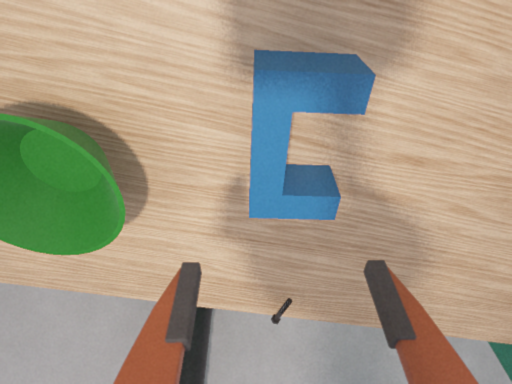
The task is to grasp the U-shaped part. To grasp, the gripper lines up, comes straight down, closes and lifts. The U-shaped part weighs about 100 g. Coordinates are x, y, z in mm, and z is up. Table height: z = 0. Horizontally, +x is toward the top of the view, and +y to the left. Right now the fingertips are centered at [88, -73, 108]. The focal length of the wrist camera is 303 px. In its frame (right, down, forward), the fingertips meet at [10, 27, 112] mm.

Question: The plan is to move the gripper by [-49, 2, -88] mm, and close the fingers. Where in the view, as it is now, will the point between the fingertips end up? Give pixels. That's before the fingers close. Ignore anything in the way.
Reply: [266, 207]

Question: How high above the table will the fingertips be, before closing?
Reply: 21 mm

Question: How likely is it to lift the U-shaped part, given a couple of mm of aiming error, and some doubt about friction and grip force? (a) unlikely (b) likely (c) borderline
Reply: a

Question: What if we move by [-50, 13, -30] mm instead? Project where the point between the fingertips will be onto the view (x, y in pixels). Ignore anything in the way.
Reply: [249, 278]

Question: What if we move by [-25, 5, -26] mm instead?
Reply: [266, 254]

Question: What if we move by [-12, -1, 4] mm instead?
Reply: [283, 294]

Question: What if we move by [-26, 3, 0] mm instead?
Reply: [273, 305]

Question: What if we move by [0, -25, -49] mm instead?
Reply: [326, 185]

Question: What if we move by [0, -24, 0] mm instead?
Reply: [349, 266]

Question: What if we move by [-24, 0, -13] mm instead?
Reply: [277, 275]

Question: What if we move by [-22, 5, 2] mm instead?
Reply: [267, 304]
